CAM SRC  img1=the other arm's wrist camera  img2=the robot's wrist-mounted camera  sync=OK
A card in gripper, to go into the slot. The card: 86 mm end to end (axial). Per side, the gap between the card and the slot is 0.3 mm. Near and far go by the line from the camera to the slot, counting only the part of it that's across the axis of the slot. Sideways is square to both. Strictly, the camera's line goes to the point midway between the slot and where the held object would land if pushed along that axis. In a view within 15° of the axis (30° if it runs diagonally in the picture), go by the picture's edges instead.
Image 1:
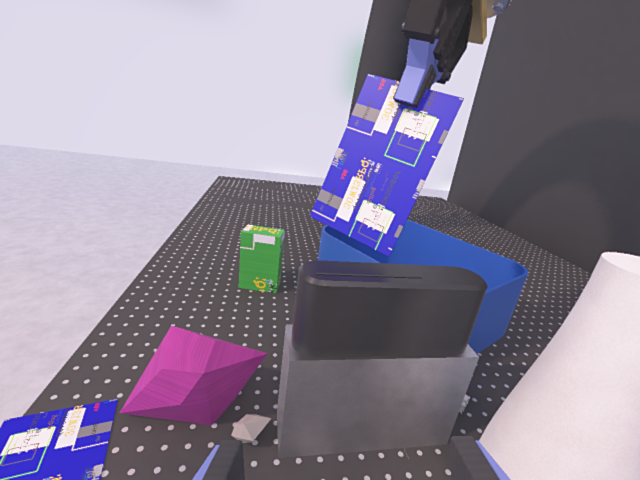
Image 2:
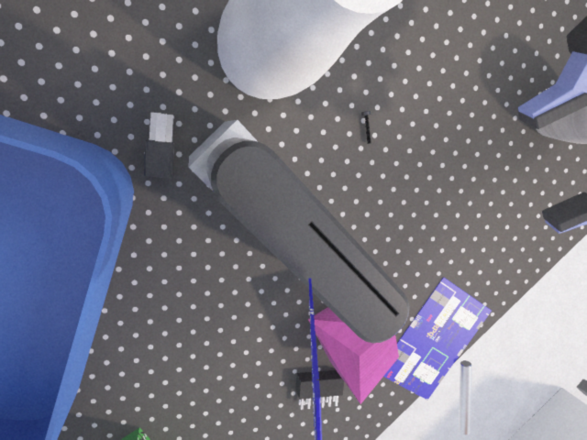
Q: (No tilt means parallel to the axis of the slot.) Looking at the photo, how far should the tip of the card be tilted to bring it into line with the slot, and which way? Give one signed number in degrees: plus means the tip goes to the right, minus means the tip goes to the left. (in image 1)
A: 13.8°

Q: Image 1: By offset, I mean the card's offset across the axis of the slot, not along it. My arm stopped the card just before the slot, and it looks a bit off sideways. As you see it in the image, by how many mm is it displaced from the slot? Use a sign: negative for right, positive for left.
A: +16 mm

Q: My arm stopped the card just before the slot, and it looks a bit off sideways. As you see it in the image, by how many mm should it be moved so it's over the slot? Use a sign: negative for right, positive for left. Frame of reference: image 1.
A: -16 mm

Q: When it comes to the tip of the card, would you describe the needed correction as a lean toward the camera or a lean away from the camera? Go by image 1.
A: Away

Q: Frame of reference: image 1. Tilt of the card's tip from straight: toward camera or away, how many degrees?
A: Toward, 10.6°

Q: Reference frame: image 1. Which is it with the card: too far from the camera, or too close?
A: Too far from the camera, 28 mm.
